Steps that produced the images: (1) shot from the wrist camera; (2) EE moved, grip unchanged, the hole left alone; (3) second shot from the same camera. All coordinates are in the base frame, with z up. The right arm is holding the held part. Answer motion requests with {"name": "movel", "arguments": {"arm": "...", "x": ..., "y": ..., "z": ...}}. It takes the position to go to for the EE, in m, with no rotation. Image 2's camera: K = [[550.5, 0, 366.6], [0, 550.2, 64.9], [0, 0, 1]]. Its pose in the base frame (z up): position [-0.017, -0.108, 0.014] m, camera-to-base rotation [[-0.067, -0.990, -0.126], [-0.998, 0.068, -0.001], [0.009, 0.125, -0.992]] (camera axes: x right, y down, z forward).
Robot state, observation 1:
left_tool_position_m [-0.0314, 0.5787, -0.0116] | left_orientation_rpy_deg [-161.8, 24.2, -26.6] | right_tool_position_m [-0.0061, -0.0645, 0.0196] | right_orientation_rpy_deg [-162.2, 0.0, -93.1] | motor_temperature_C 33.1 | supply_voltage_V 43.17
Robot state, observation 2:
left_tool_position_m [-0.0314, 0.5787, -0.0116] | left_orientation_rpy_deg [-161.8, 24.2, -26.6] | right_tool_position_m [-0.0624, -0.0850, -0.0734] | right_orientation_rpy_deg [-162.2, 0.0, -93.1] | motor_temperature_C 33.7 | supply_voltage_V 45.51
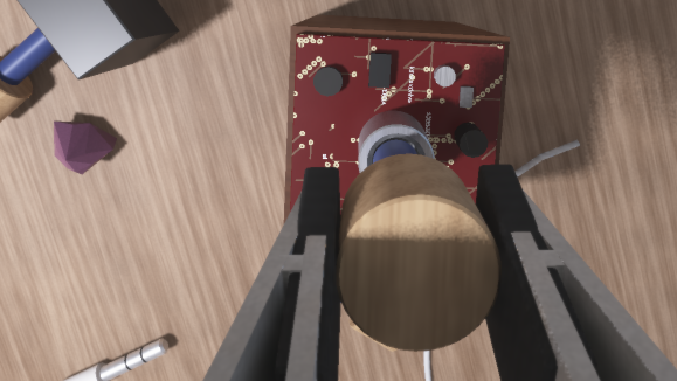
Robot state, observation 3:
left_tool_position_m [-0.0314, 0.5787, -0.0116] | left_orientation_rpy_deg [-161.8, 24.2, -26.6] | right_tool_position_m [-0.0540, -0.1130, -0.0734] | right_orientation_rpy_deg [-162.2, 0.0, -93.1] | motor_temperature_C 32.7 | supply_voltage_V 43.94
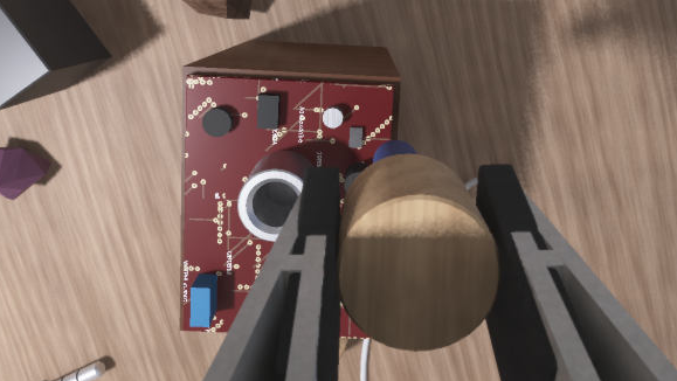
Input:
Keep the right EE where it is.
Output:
{"name": "movel", "arguments": {"arm": "right", "x": -0.0540, "y": -0.1130, "z": -0.0734}}
